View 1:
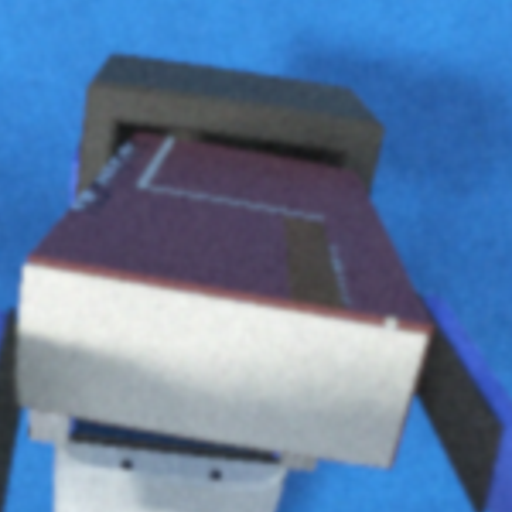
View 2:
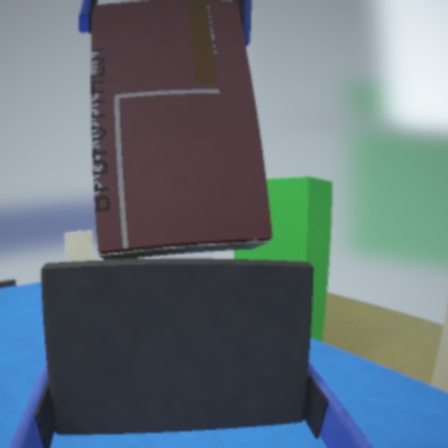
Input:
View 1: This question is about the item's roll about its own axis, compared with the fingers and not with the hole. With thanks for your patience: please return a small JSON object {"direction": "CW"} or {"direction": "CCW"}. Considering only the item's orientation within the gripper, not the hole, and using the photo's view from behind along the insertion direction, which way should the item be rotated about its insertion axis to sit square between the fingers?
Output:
{"direction": "CCW"}
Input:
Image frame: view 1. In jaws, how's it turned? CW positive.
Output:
+10°
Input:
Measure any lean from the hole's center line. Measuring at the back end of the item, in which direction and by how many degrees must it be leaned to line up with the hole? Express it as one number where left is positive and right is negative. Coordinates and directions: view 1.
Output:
-4°
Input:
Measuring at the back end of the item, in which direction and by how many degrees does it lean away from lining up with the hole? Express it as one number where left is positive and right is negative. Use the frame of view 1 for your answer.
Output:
+4°
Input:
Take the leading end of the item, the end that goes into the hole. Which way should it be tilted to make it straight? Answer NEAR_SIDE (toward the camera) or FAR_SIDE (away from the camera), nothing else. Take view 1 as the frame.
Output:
NEAR_SIDE
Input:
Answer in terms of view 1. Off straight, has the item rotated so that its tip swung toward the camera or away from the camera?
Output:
Away from the camera
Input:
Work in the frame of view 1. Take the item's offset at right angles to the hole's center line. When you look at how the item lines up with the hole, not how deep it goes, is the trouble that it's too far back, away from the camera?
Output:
Yes
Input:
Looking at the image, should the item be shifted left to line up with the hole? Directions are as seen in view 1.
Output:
Yes
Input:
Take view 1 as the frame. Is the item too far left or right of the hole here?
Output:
right
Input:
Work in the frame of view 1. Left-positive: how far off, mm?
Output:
-3.8 mm
